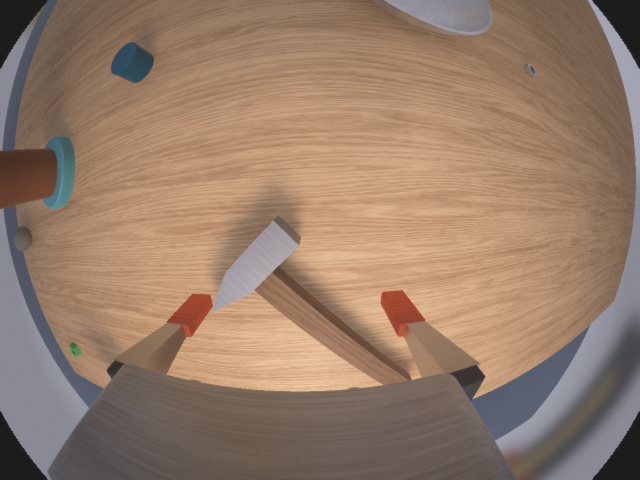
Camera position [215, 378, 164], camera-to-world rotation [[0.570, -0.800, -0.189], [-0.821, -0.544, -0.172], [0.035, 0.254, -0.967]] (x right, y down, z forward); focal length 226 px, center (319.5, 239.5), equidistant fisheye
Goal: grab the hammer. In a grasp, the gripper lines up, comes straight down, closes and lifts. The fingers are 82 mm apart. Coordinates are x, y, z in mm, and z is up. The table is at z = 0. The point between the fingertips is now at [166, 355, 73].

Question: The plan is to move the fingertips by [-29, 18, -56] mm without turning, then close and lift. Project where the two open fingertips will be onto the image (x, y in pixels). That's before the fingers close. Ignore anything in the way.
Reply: [207, 277] and [313, 277]

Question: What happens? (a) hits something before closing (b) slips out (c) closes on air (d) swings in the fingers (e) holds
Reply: e
